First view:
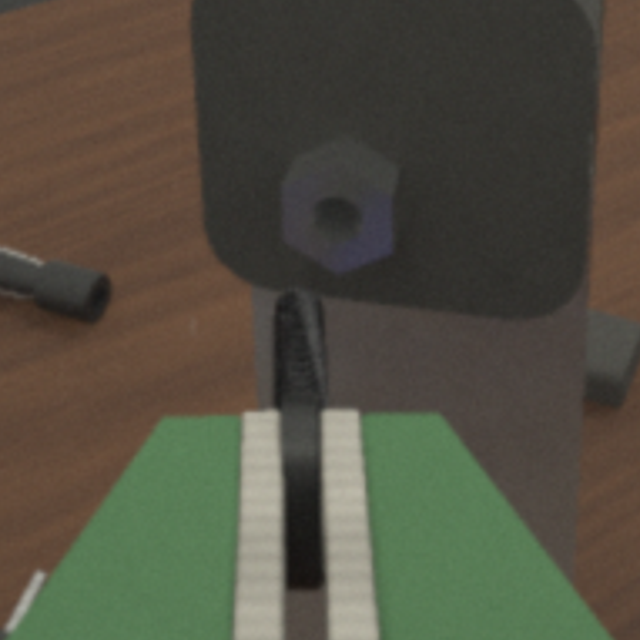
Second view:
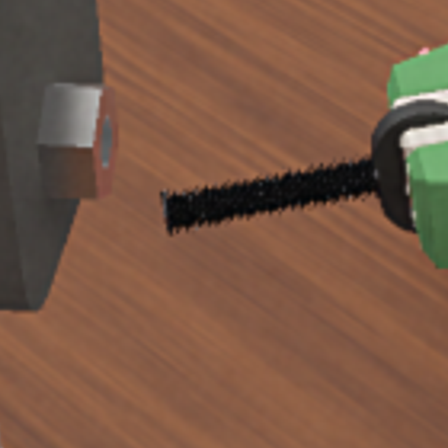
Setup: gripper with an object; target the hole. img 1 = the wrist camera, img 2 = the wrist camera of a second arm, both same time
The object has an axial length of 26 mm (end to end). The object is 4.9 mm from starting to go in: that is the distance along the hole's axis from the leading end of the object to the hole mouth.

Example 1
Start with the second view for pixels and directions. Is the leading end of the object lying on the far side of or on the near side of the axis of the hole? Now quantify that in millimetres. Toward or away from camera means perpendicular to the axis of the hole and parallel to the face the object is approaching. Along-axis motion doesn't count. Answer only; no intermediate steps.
Far side, 1.3 mm
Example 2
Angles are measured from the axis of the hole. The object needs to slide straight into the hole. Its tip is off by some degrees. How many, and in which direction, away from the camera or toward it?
7 degrees, toward the camera.
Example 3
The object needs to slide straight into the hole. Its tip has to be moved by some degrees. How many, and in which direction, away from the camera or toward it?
7 degrees, away from the camera.
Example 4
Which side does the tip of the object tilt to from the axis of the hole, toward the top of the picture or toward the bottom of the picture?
Down
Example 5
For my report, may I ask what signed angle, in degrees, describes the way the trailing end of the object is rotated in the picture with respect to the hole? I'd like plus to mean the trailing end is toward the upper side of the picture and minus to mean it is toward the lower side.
+13°
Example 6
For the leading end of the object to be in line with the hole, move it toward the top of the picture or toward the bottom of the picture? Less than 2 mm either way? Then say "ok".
Up
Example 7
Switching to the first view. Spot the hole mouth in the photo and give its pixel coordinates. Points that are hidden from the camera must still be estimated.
(337, 219)
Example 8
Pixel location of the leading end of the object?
(298, 308)
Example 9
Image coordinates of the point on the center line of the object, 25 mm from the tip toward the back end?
(303, 524)
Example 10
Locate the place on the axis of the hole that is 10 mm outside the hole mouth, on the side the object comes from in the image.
(310, 295)
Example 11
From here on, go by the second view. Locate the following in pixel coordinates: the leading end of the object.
(164, 213)
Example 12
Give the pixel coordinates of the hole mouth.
(106, 142)
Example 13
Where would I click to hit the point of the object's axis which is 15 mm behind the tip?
(343, 181)
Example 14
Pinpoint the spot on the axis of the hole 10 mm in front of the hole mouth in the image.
(227, 149)
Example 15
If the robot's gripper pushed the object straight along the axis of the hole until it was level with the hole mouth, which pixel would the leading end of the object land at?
(106, 210)
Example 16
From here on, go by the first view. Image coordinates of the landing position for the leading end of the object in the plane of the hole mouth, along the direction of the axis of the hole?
(312, 271)
